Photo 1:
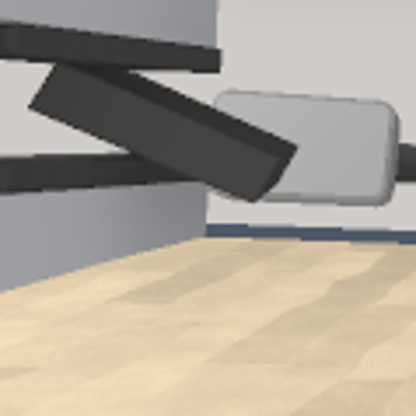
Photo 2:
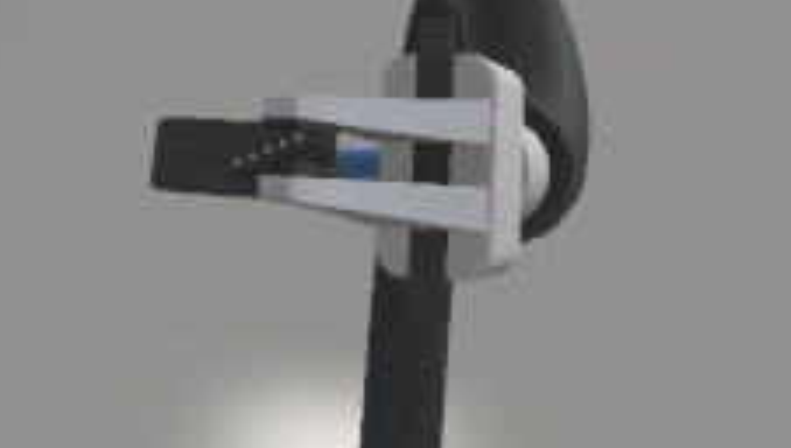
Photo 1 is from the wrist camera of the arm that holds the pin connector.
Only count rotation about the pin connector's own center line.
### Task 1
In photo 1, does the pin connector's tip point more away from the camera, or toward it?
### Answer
Away
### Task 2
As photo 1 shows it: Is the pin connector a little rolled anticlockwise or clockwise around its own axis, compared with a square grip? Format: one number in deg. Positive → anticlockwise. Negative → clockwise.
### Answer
-25
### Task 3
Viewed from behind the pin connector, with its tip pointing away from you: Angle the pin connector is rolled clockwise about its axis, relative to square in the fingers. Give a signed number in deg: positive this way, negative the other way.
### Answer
25
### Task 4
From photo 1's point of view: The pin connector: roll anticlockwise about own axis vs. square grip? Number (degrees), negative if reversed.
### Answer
-25
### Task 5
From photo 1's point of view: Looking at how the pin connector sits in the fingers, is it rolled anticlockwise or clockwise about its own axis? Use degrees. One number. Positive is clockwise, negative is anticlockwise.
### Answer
25
